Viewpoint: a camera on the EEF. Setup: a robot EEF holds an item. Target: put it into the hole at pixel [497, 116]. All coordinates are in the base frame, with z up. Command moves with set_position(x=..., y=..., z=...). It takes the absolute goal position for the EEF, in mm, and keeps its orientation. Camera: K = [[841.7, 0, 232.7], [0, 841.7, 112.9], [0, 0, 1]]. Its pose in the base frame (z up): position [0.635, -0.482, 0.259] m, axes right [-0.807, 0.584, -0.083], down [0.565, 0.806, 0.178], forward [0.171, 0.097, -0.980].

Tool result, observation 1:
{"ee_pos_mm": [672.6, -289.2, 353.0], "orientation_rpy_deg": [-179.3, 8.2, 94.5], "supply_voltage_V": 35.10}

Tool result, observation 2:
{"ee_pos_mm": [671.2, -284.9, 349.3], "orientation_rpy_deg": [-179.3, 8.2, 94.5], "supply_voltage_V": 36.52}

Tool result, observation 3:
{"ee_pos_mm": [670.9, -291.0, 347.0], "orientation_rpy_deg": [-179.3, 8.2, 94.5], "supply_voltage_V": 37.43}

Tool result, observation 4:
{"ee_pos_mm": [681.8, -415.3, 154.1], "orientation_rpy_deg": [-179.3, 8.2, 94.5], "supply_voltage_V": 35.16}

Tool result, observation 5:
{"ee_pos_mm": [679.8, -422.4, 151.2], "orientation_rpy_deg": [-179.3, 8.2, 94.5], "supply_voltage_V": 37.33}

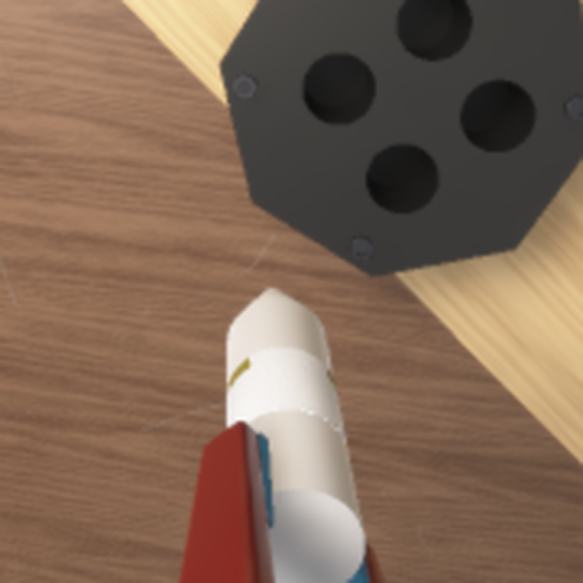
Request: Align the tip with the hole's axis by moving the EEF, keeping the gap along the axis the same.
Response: set_position(x=617.7, y=-411.4, z=151.2)
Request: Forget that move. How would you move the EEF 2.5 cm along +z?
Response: set_position(x=679.8, y=-422.4, z=176.2)
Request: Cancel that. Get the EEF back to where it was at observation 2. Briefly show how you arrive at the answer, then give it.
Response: Now at [679.8, -422.4, 151.2]
Move by [-8.6, 137.5, 198.1]
x: 679.8 - 8.6 = 671.2
y: -422.4 + 137.5 = -284.9
z: 151.2 + 198.1 = 349.3
Answer: set_position(x=671.2, y=-284.9, z=349.3)
